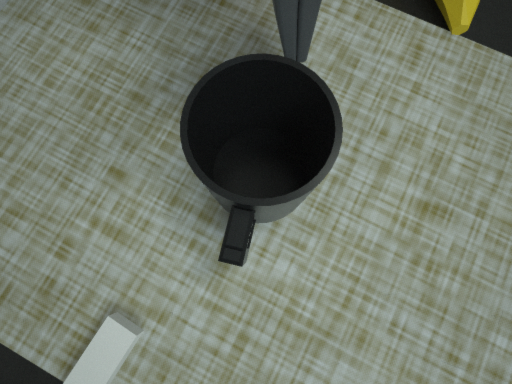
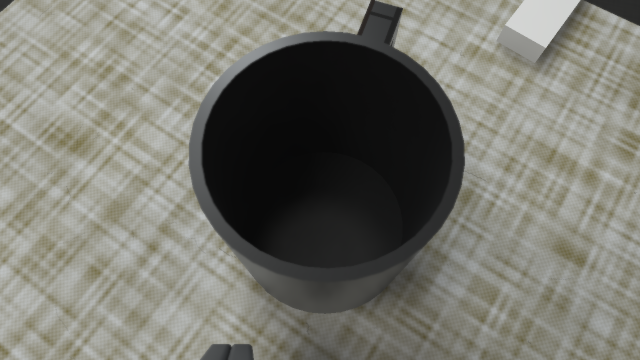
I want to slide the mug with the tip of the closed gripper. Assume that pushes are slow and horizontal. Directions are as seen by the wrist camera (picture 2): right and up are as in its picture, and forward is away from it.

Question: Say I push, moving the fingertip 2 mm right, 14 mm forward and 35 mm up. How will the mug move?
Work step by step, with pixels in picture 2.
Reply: The push goes from (232, 350) to (244, 229).
In picture 2, it goes mostly up.
The center of mass is at (330, 185). Projected to the push's height, it's at (331, 168).
The push's line passes left of the center of mass.
Pushing up, left of the center of mass, turns it clockwise.
Answer: It slides, and turns clockwise by about 10° (seen from above).
